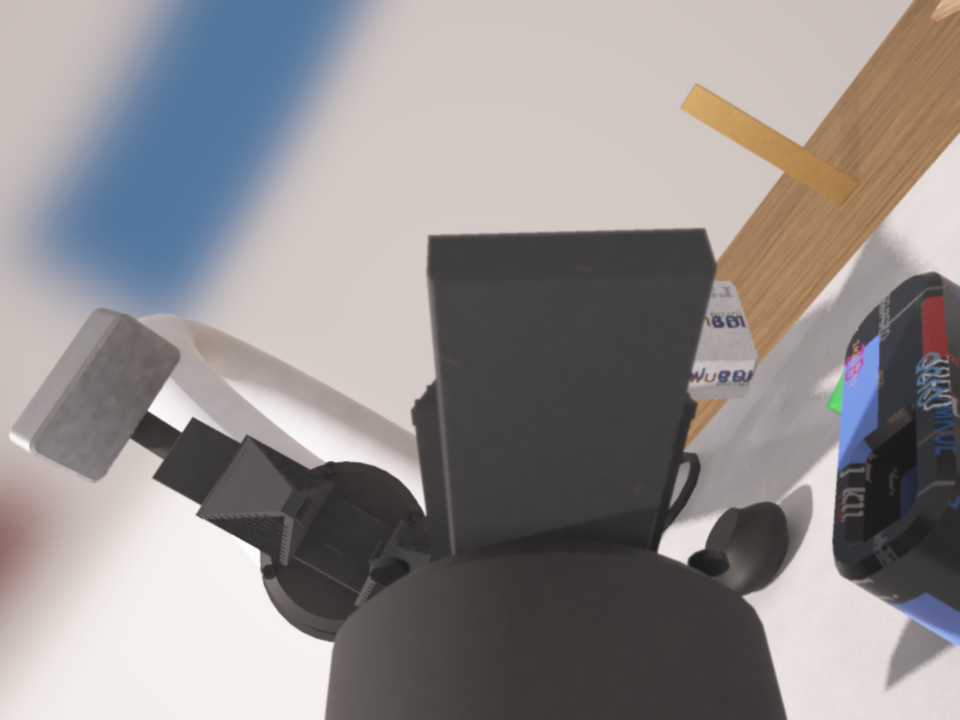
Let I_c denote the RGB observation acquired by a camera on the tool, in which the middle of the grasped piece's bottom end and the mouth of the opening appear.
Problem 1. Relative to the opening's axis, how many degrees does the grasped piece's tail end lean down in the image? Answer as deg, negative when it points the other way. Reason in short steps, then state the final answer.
Tip at [741, 338]
10 mm back along its center line: [686, 339]
If it were straight, that would be at [694, 309]
The difference has a component of 29.5 px down in the image
At about 5.56 px/mm, that's 29.5 / 5.56 = 5.3 mm
Its tail end leans asin(5.3 / 10) = 32° that way, so its tip points up in the image
Final answer: 32
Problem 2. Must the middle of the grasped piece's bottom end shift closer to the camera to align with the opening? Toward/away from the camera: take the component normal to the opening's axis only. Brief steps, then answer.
Tip at [741, 338], opening at [880, 474]
Gap along the axis ≈ 29.4 mm
Pushed straight in, it lands at [879, 421]
Its miss has a component of 32.0 px farther from the camera
Scale that way ≈ 2.6 px/mm
Offset = 32.0 / 2.6 = 12.3 mm
Final answer: yes
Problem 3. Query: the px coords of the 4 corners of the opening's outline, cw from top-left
[857, 450], [907, 410], [908, 503], [852, 542]
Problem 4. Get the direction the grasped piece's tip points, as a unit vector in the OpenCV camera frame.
[1.00, -0.02, -0.01]
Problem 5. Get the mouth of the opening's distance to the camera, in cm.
16.0 cm
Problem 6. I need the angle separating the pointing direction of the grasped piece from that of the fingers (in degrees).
90°
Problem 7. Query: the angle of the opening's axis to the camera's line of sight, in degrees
64°
